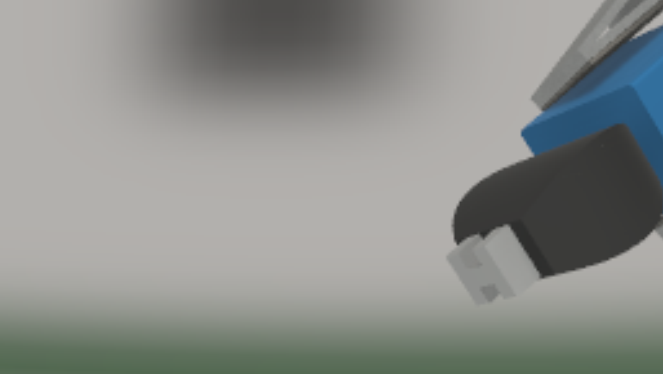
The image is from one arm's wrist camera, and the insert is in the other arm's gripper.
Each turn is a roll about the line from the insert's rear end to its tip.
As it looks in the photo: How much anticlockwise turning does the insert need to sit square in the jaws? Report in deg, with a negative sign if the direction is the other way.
16
